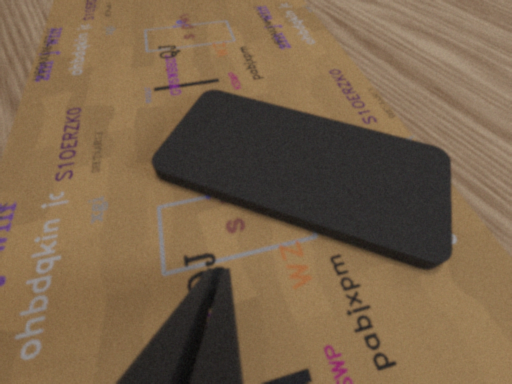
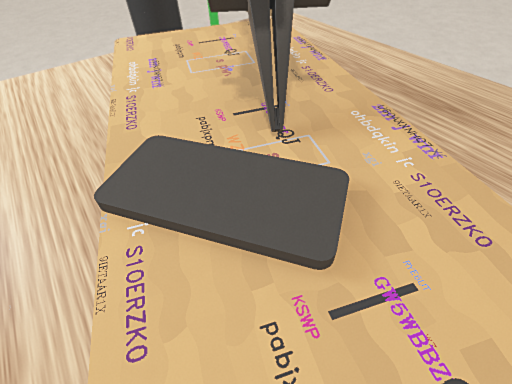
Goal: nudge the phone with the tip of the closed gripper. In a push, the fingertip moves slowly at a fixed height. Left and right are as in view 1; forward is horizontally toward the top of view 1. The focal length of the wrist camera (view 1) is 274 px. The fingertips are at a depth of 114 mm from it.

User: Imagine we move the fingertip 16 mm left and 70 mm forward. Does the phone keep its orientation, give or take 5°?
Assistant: No

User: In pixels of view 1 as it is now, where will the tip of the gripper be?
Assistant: (199, 150)
